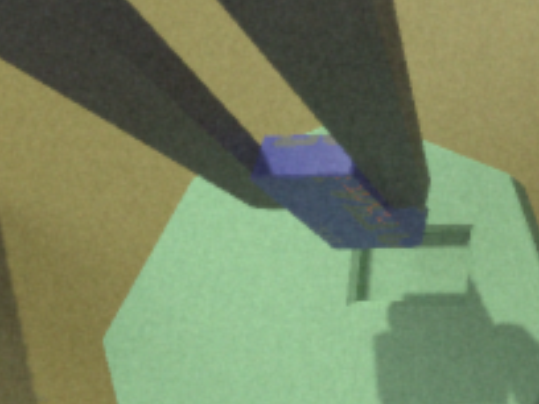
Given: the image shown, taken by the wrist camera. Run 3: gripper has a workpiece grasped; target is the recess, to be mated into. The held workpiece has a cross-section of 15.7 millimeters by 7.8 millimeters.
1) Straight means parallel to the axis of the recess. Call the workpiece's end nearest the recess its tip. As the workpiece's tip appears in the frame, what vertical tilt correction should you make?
Tip tilted up
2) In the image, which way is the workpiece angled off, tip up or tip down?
Tip down
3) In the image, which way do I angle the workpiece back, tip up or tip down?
Tip up
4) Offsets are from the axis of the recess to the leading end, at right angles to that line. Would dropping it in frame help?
Yes
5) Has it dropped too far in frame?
No
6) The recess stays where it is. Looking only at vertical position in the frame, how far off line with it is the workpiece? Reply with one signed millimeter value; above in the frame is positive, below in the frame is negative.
+5 mm
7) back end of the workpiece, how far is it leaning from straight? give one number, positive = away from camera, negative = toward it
+6°
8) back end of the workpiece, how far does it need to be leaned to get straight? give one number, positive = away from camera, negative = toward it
-6°
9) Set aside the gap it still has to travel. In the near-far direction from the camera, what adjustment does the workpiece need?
Move it nearer the camera.
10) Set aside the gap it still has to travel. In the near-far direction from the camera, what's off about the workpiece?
It's too far from the camera.
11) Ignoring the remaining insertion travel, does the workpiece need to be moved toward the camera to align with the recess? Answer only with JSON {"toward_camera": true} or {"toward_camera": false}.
{"toward_camera": true}
